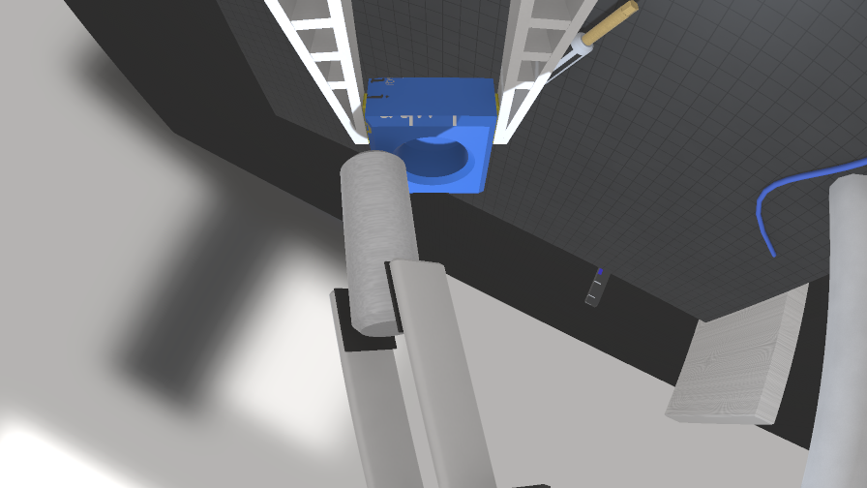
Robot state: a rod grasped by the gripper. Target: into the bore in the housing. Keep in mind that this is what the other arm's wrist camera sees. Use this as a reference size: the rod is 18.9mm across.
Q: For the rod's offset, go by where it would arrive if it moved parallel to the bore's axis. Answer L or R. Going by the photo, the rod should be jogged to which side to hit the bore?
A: R

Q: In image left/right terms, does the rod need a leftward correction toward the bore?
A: No

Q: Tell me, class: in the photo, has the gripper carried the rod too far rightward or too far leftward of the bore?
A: It has carried it too far leftward.

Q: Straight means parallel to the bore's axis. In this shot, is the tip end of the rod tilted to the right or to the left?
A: It's tilted to the left.

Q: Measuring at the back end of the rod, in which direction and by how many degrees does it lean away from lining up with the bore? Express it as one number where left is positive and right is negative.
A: -8°

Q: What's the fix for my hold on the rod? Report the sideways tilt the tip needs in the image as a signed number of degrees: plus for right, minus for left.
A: 8°

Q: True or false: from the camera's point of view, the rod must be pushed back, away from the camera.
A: True

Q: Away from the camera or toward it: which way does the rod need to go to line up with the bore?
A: away

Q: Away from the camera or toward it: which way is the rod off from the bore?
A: toward
